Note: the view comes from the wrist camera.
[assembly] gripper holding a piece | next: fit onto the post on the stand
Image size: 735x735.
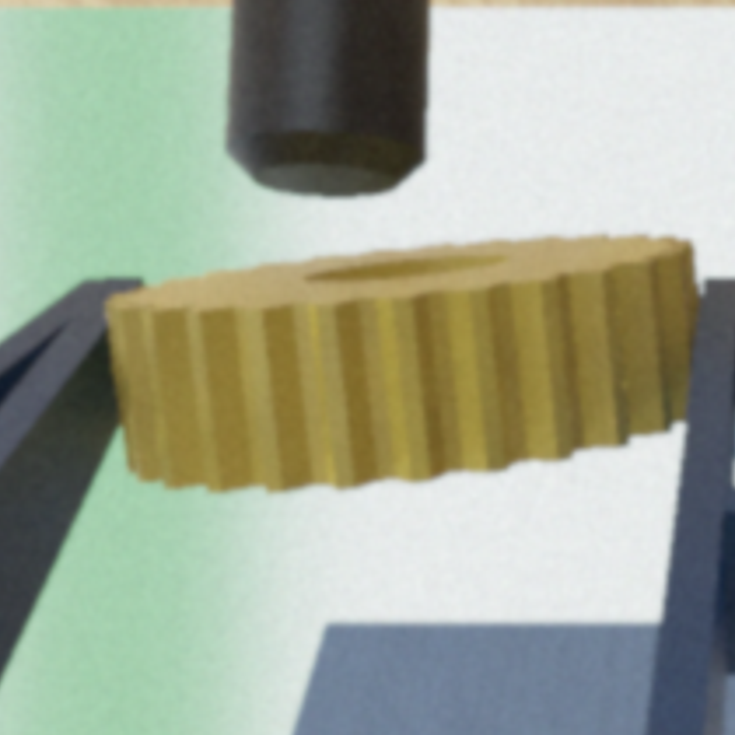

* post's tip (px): (325, 182)
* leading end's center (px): (406, 268)
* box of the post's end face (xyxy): [251, 165, 399, 199]
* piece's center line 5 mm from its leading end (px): (415, 352)
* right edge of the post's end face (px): (399, 185)
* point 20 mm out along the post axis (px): (312, 520)
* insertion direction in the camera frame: [0.00, -0.98, 0.18]
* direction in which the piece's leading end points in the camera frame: [-0.09, -0.99, -0.13]
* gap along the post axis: 5.4 mm
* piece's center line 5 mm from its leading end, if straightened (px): (403, 352)
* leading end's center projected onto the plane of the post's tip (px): (409, 178)
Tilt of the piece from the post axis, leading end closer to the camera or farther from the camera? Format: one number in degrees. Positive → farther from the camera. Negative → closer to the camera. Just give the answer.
-16
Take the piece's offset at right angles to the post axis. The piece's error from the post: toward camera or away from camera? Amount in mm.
Toward camera, 2.1 mm.
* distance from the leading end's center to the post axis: 5.3 mm
